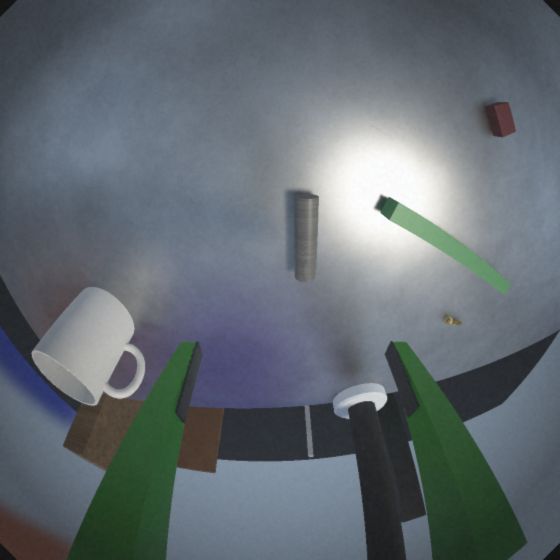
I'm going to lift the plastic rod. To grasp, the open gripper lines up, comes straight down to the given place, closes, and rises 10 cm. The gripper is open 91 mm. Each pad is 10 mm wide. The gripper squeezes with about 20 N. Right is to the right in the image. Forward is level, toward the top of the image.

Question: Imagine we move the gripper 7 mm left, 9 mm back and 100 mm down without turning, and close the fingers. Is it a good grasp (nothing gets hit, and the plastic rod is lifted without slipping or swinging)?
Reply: No.

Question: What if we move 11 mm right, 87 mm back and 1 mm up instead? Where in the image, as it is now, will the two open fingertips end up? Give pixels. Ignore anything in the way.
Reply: (244, 423) and (364, 419)

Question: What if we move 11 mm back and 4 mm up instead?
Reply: (204, 368) and (383, 366)
